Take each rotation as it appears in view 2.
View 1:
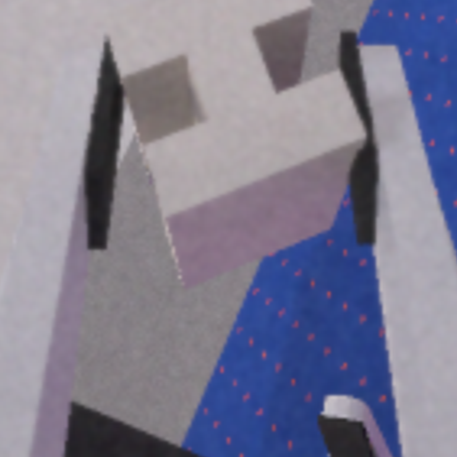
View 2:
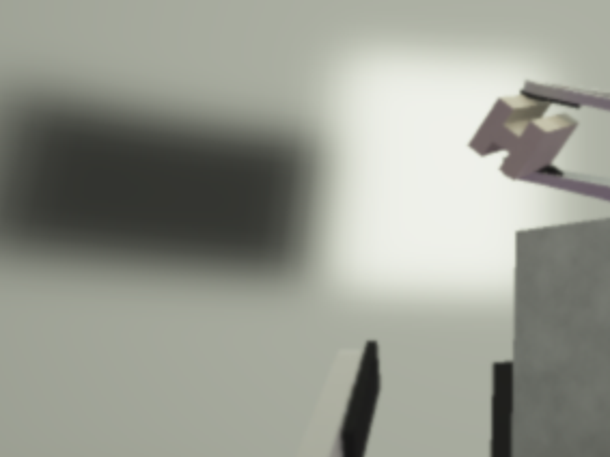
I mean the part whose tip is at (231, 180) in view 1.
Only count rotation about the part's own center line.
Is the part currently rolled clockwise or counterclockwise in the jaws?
Clockwise
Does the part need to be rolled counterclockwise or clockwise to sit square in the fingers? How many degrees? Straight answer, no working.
Counterclockwise, 19.9°
